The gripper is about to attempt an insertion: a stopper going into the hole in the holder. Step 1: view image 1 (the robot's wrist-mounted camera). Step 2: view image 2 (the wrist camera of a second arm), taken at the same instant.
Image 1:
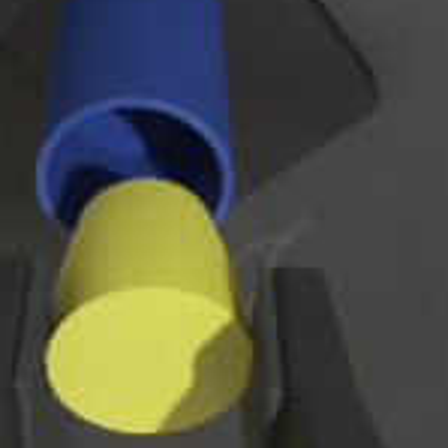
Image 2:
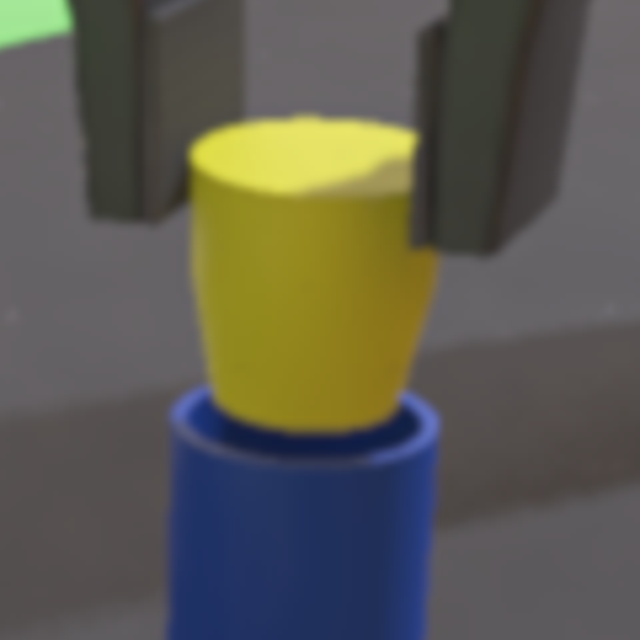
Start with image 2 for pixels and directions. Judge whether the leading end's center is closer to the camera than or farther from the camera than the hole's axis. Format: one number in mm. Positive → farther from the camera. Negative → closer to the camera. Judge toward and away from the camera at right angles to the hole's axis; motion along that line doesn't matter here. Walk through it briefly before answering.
Image 2: leading end at [304, 395], hole at [303, 419]
Image 1: leading end at [145, 234], hole at [134, 185]
Let g be the gap along the axis, d the offset away from image 2's camera, and s the offset to the right in image 2
s ≈ 0.0 mm
In image 2 it looks 2.4 mm out along the axis: 0.94 g + 0.35 d = 2.4
In image 1 it looks 6.4 mm out along the axis: 0.57 g - 0.78 d - 0.27 s = 6.4
Solving: g = 4.4 mm, d = -5.0 mm
Answer: -5.0

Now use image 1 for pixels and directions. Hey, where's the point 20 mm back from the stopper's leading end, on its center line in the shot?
[149, 337]

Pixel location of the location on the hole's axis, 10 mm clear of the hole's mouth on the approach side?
[133, 230]

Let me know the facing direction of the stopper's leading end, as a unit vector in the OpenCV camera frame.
[-0.05, -0.73, 0.69]

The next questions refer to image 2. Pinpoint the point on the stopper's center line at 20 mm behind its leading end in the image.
[318, 204]

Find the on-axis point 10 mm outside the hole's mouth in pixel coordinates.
[307, 326]

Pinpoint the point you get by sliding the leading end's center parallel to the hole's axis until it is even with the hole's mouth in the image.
[302, 436]

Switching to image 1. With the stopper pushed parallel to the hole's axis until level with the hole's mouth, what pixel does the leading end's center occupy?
[145, 214]
